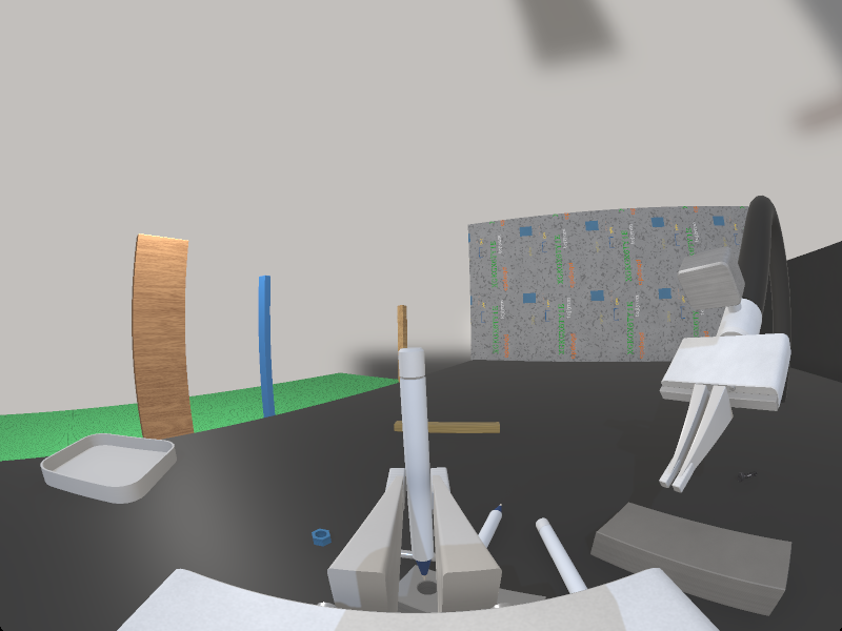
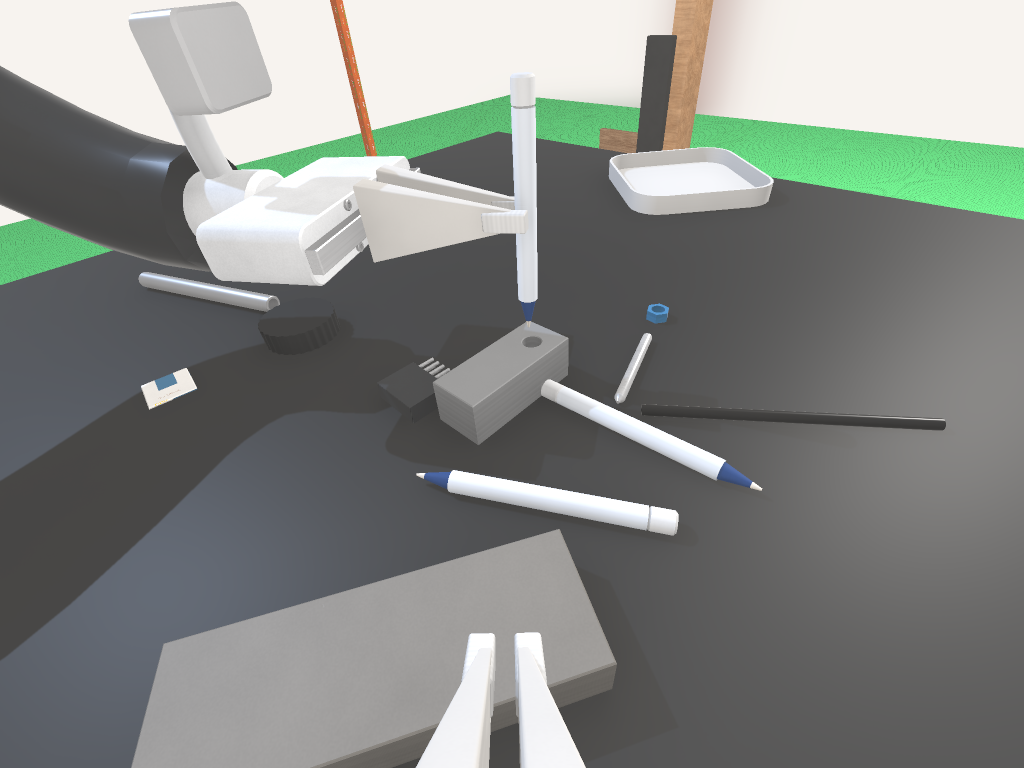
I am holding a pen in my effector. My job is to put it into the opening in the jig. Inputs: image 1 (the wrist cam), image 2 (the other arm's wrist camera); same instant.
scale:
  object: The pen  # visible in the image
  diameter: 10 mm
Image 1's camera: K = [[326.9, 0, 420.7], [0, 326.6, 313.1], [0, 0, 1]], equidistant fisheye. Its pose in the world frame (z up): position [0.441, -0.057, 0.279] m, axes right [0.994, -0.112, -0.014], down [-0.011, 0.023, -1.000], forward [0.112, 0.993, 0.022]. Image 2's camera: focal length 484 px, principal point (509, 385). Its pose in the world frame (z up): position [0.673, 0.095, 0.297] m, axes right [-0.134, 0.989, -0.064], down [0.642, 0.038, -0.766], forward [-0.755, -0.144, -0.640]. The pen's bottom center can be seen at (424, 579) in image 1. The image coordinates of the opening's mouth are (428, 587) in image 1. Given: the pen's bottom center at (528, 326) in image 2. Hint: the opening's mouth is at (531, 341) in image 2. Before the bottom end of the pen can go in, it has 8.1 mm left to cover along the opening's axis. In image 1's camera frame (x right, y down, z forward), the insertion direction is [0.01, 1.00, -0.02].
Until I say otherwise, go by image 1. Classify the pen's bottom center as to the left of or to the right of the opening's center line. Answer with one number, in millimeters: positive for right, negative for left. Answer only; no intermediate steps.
-1.6

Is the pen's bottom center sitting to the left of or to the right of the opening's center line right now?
Left

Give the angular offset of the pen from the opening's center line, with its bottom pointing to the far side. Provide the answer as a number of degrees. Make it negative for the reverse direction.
-1

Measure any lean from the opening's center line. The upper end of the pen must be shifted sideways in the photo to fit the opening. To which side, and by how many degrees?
Right, 2°

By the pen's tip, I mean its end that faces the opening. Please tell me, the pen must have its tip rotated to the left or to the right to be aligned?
To the left.

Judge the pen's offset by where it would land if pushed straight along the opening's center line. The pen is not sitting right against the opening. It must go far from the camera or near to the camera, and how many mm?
Far from the camera, by 1.7 mm.

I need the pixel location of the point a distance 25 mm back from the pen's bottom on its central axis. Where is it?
(422, 543)

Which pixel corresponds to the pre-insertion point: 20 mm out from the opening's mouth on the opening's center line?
(427, 560)

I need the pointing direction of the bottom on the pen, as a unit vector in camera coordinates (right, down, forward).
[0.05, 1.00, -0.03]

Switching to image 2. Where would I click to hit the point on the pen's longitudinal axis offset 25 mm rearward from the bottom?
(527, 284)

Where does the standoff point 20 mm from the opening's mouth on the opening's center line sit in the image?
(530, 309)

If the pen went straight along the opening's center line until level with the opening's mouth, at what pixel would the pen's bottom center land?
(529, 339)

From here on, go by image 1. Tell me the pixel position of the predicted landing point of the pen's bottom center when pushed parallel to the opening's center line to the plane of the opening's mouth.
(424, 589)
